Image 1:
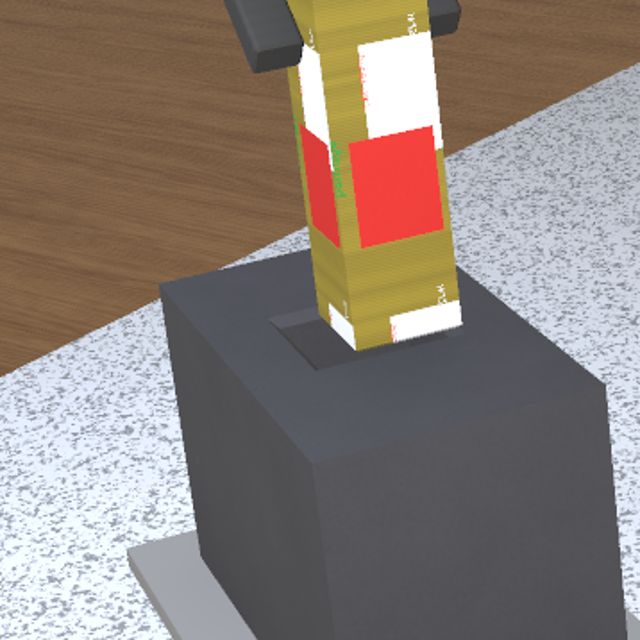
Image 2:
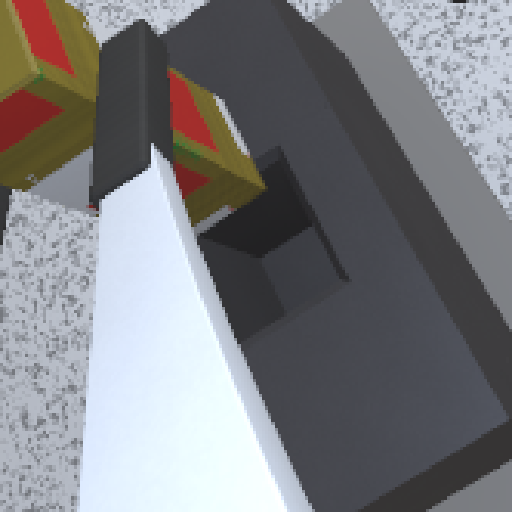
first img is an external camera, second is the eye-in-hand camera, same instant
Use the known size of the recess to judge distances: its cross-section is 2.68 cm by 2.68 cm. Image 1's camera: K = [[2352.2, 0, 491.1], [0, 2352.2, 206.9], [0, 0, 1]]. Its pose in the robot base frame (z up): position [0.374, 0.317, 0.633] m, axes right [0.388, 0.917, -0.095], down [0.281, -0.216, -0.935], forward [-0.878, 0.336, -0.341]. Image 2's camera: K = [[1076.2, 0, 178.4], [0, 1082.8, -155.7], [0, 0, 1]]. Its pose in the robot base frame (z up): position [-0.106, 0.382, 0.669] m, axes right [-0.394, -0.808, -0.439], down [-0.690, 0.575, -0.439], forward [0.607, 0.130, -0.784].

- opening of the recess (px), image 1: [364, 325]
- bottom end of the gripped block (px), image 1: [389, 322]
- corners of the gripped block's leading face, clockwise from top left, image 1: [324, 317], [419, 294], [457, 327], [358, 352]
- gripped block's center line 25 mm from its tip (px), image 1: [375, 198]
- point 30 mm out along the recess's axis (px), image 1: [346, 182]
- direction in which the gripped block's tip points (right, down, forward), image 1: [0.09, 0.94, 0.34]
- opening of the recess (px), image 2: [250, 251]
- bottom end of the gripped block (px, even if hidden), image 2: [203, 172]
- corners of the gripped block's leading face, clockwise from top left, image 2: [147, 156], [222, 105], [263, 189], [183, 241]
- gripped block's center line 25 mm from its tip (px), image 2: [147, 145]
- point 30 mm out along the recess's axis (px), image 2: [186, 226]
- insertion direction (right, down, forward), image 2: [0.44, 0.44, 0.78]
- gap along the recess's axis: 0.66 cm
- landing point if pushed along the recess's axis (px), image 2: [216, 178]
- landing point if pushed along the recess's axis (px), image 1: [393, 353]

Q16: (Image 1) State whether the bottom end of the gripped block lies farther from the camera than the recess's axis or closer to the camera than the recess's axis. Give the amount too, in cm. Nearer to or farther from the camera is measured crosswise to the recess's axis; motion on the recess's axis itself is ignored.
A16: 1.58 cm closer

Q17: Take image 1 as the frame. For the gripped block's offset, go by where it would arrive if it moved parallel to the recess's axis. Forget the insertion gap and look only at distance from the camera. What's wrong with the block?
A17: Too close to the camera.

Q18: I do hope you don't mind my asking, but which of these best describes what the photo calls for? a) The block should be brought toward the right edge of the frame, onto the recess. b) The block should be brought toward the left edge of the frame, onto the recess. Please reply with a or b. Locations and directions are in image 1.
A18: b

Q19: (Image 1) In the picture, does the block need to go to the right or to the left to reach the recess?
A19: It needs to go to the left.
